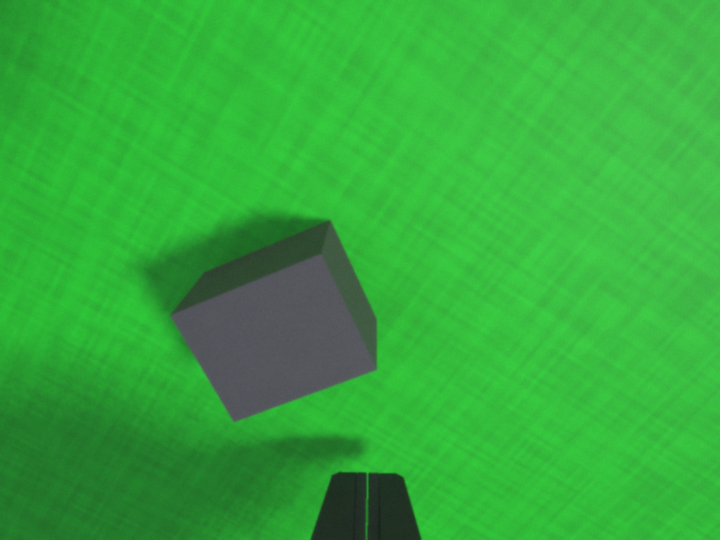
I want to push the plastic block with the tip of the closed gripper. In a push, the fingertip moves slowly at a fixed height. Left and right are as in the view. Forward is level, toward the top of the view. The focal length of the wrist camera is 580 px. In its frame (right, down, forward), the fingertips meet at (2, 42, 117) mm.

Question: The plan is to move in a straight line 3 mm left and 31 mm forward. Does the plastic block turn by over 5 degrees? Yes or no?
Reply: Yes
